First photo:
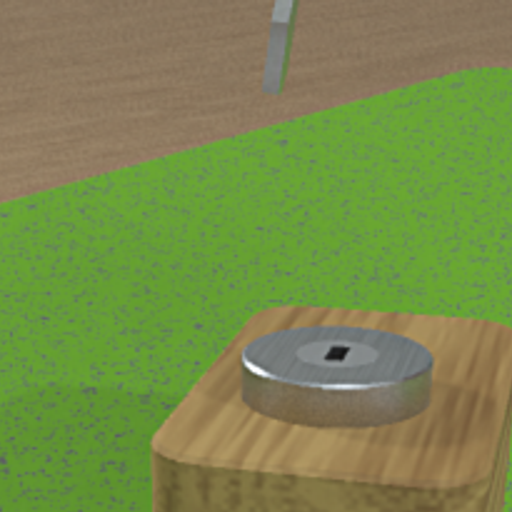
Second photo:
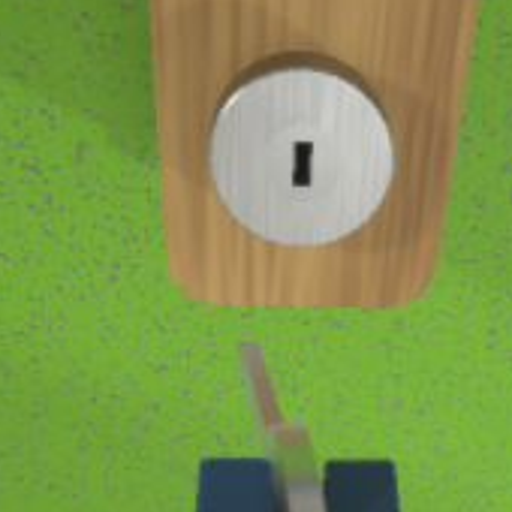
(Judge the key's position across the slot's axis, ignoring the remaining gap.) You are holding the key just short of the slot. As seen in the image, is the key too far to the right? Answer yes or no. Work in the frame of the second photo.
No
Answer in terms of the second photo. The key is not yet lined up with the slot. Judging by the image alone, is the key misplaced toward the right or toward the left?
Toward the left
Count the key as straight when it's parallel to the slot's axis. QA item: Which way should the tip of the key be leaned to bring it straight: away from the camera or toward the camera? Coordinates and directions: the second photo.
The tip should be leaned 10° toward the camera.
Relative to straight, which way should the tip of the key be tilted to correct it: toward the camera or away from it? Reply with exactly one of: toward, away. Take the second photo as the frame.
toward
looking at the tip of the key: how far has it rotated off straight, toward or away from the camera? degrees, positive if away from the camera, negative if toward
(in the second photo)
+10°
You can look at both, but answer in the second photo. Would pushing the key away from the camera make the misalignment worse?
Yes
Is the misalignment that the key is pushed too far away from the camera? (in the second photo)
Yes
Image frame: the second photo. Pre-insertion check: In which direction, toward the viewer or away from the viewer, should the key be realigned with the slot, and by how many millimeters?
Toward the viewer, 7.8 mm
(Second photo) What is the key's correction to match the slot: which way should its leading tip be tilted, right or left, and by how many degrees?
Right, 7 degrees
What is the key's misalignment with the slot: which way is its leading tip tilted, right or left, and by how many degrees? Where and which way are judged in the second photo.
Left, 7 degrees
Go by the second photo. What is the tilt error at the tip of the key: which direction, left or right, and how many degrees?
Left, 7°
